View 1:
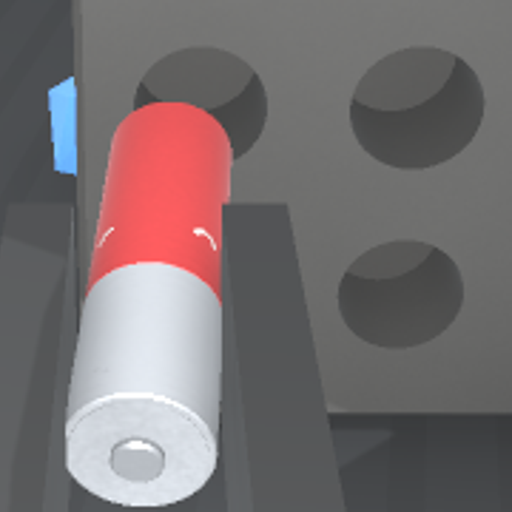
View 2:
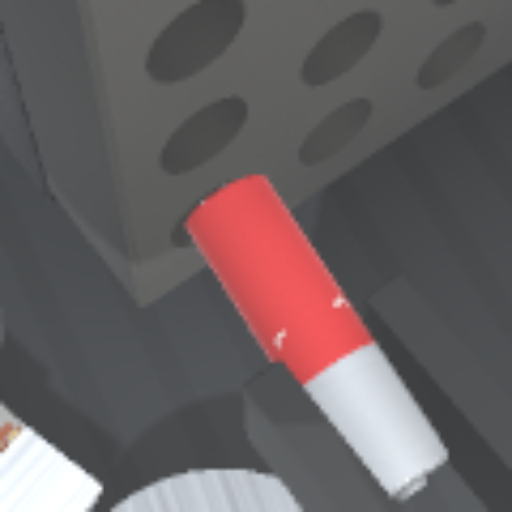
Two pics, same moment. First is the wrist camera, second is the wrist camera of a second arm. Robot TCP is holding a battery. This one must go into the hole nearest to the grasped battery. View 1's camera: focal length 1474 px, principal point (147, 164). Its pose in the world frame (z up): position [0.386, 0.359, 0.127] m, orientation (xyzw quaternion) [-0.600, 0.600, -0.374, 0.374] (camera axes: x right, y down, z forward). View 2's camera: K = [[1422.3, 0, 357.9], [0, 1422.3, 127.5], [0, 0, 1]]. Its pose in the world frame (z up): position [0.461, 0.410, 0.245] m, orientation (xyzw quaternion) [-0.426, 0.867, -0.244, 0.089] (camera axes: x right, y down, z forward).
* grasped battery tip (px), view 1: (171, 151)
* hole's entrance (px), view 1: (200, 109)
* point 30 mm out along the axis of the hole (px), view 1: (209, 223)
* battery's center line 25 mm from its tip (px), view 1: (157, 282)
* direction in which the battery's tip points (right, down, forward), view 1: [0.07, -0.56, 0.83]
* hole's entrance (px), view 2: (204, 136)
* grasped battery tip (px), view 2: (225, 200)
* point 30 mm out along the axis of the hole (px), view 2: (323, 278)
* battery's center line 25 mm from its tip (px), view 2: (314, 337)
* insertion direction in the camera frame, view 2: [-0.62, -0.69, 0.36]
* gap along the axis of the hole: 11 mm
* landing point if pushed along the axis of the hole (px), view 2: (184, 151)
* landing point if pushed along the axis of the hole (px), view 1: (170, 114)
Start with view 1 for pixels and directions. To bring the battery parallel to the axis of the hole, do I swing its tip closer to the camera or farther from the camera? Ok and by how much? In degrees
8° farther
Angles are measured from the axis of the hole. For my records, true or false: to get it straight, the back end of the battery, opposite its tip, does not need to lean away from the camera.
True
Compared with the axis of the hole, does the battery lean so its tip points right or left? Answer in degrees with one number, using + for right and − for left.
5
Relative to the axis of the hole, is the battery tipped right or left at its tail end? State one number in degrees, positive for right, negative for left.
-5
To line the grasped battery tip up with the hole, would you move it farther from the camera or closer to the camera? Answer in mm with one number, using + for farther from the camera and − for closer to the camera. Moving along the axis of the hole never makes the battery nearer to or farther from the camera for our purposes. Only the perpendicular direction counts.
-1
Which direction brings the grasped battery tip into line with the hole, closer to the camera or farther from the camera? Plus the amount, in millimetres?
1 mm closer
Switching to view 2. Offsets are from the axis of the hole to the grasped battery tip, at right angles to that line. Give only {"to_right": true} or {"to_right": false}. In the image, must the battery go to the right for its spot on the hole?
{"to_right": true}
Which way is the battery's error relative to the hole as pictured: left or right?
Left
